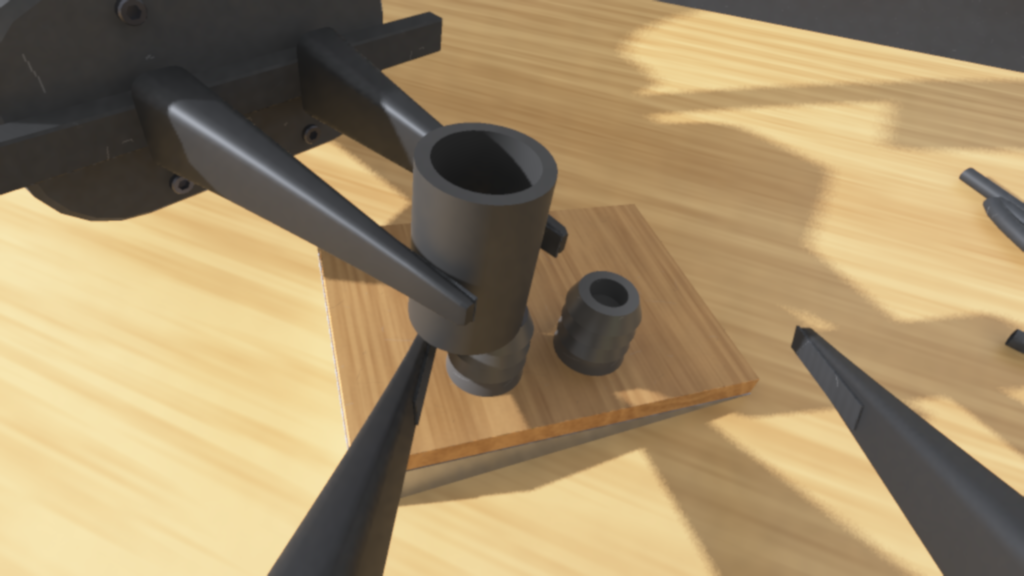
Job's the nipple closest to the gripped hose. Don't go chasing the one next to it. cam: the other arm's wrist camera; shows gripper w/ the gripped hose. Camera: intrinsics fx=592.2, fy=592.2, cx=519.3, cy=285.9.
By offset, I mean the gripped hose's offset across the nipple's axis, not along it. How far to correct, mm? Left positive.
-5.6 mm
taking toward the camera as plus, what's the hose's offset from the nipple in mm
+2.0 mm
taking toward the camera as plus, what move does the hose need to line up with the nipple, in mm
-2.0 mm
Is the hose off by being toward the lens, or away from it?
Toward the lens, 2.0 mm.
